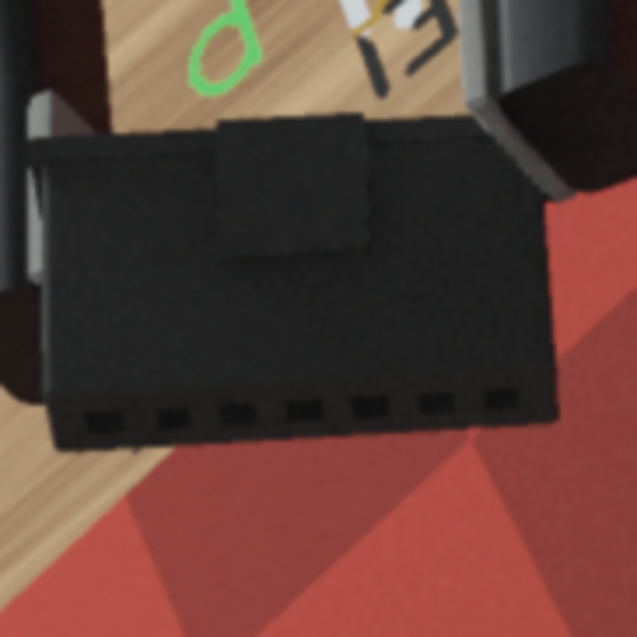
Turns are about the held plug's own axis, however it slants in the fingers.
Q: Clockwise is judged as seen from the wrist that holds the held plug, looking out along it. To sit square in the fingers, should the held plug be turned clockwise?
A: Yes
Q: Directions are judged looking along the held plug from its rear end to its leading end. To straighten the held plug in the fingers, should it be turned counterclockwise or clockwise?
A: Clockwise
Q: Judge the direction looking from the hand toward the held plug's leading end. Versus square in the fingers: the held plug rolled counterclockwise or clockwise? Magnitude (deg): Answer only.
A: Counterclockwise, 28°
